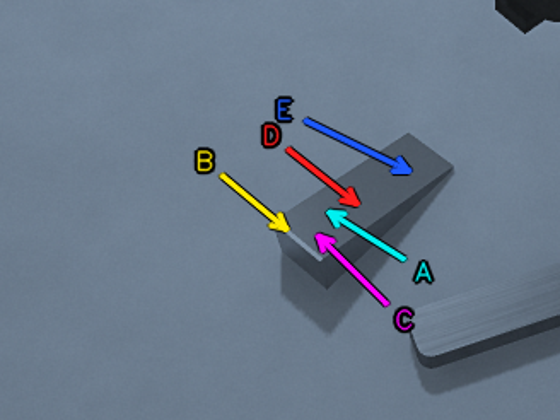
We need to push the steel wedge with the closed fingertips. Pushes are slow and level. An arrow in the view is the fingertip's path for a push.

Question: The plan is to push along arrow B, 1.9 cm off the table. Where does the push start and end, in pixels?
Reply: From [222, 175] to [286, 228]

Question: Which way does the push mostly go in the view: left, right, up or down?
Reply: right

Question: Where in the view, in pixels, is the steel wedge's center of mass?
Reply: [350, 214]

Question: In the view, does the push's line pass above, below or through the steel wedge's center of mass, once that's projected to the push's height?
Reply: Below it

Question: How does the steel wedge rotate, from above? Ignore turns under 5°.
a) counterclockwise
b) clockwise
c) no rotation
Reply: a
